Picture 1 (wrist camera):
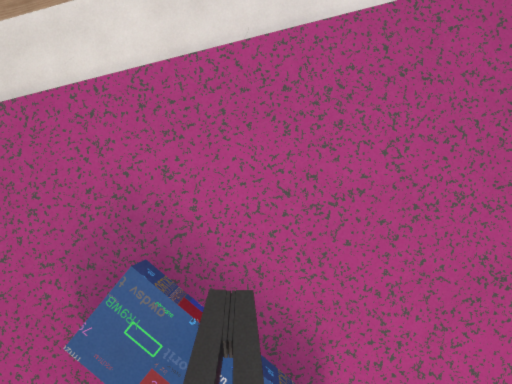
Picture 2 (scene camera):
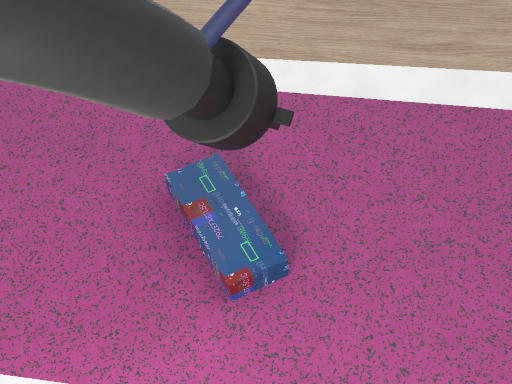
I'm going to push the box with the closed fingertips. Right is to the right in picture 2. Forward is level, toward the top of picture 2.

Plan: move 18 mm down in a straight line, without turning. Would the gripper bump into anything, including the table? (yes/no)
no
